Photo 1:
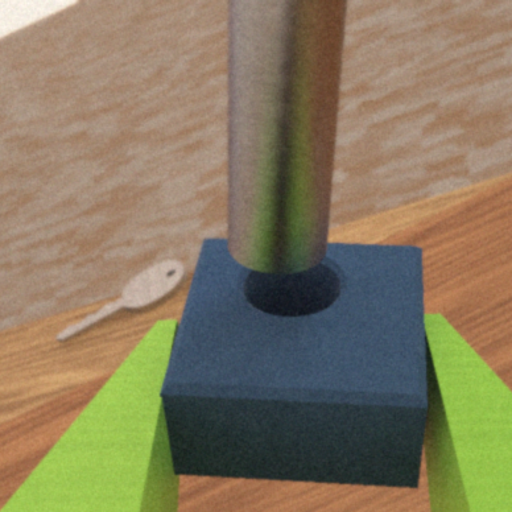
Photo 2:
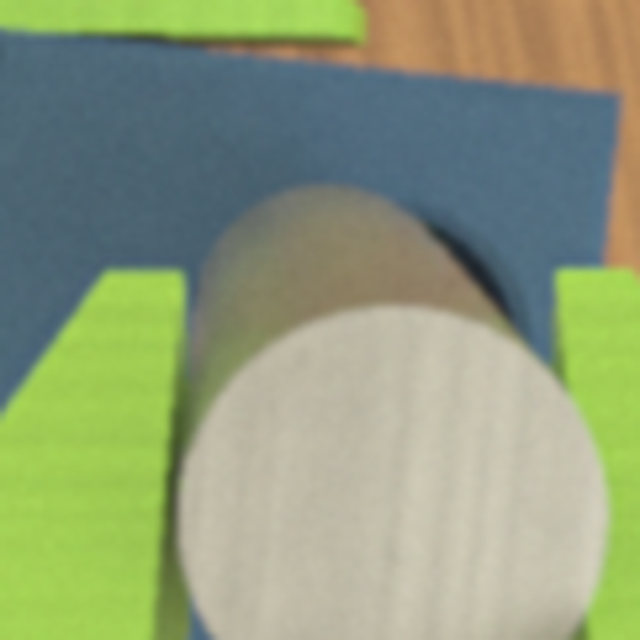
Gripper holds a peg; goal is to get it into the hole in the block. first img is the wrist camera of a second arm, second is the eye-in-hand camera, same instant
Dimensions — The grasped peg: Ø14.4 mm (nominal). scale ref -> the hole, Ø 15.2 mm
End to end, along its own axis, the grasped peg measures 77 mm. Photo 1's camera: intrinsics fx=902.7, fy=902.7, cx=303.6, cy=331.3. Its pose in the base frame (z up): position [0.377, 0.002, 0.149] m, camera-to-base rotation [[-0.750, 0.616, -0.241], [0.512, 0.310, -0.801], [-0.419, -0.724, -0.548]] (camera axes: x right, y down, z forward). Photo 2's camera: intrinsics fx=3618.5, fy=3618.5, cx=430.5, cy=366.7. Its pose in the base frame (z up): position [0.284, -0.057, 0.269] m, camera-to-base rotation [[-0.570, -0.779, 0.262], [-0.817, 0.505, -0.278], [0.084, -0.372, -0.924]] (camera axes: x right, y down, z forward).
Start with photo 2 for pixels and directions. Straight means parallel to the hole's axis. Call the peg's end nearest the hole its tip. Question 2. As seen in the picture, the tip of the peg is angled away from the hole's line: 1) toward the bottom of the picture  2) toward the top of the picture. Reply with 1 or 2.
2
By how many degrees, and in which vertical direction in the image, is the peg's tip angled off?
4° up
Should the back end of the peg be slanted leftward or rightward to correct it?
It should be slanted leftward.
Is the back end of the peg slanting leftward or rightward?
It slants rightward.
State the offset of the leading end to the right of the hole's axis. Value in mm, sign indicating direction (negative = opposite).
-3.2
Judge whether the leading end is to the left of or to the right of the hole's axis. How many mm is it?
left, 3.2 mm
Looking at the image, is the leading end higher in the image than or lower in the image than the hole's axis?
higher
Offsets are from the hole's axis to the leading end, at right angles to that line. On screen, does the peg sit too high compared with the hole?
Yes
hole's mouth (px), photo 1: [292, 281]
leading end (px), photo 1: [277, 245]
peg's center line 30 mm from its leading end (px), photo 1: [285, 42]
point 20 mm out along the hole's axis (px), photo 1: [289, 168]
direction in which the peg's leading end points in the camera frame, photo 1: [-0.05, 0.78, 0.62]
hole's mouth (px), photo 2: [384, 347]
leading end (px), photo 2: [326, 316]
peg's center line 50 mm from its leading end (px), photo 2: [362, 426]
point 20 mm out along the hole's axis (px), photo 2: [386, 361]
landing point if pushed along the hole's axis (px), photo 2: [328, 312]
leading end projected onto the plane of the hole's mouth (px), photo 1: [279, 295]
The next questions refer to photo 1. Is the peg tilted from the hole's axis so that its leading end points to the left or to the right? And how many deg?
left, 4 deg
